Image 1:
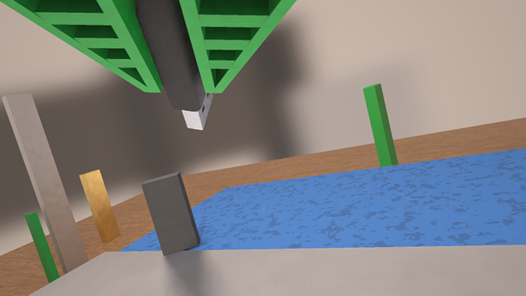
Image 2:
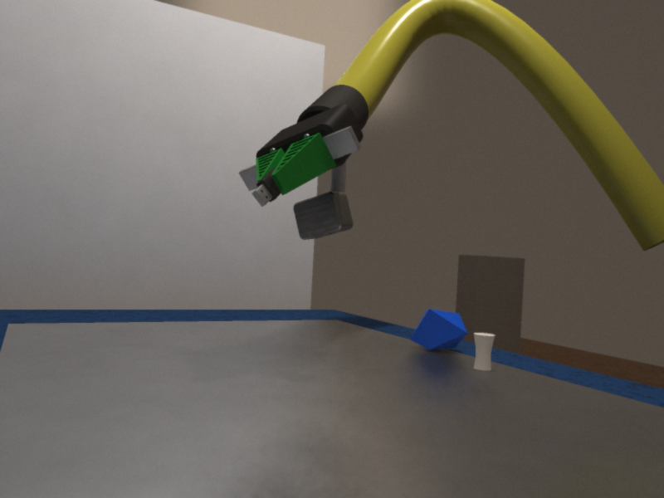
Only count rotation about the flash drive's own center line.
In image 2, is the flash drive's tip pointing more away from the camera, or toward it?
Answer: toward
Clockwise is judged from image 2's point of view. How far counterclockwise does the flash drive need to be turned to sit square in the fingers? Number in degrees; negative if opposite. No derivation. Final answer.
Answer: -10
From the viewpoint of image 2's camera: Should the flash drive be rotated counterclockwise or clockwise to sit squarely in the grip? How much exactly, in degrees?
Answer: clockwise, 10°
